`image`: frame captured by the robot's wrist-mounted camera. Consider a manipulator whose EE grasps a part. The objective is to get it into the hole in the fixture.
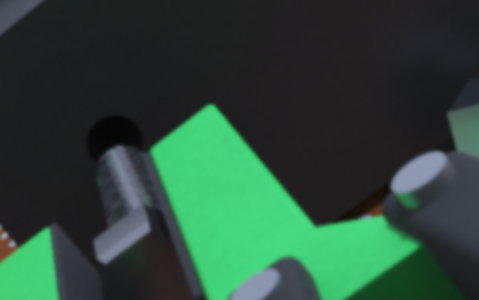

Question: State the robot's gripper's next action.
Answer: It's lined up and straight, so slide it straight in.
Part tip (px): (123, 171)
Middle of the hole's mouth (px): (114, 142)
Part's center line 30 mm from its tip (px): (146, 249)
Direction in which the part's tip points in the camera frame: [0.00, -0.35, 0.94]
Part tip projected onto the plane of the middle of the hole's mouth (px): (114, 142)
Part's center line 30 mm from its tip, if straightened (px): (147, 249)
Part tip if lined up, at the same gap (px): (123, 171)
